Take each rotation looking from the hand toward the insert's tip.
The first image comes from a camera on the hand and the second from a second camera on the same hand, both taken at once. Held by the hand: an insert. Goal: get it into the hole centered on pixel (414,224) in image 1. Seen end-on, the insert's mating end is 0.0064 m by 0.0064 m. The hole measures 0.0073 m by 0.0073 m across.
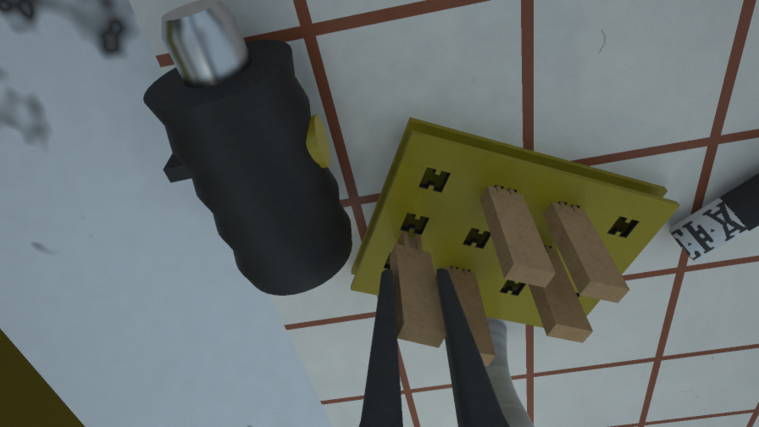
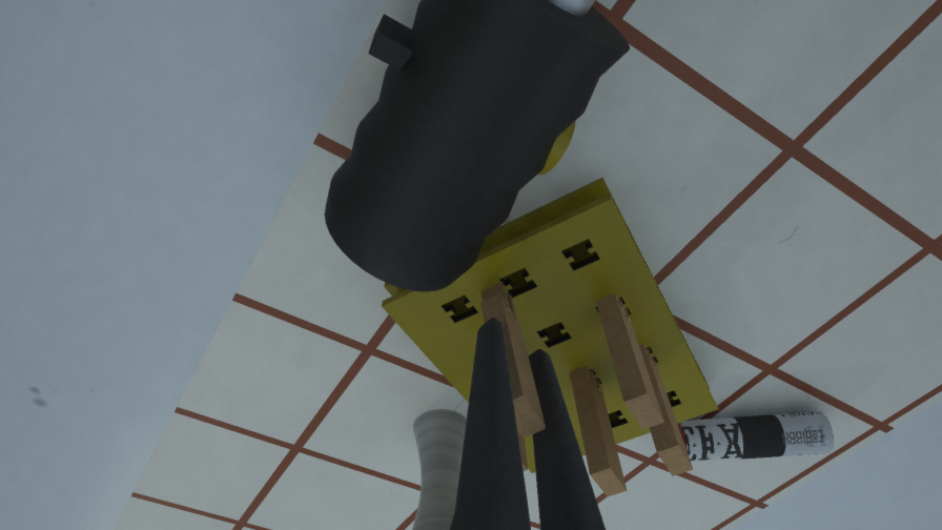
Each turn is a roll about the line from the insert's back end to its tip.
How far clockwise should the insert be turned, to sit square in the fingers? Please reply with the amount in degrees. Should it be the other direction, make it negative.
-20
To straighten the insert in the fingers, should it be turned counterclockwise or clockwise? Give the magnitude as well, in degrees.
20 degrees counterclockwise
